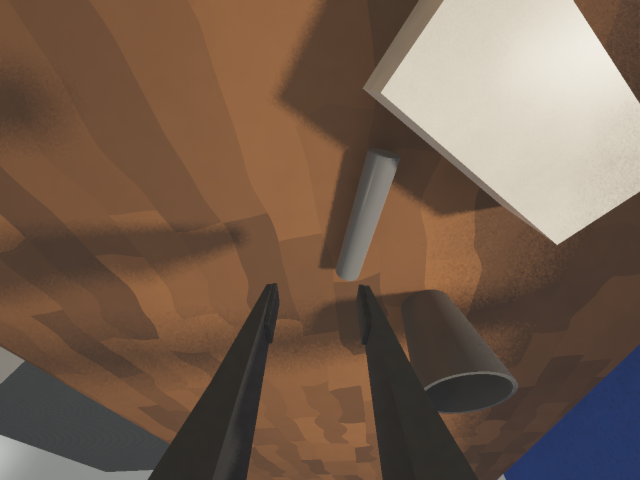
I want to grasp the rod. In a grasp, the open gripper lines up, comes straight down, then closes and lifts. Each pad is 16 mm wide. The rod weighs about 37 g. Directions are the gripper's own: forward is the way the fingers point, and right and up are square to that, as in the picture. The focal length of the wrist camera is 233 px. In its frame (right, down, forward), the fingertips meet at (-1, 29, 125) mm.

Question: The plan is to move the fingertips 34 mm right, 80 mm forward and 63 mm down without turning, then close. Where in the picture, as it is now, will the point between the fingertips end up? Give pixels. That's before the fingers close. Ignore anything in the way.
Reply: (353, 276)

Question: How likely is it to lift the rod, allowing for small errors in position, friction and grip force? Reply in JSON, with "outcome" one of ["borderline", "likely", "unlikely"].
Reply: {"outcome": "unlikely"}
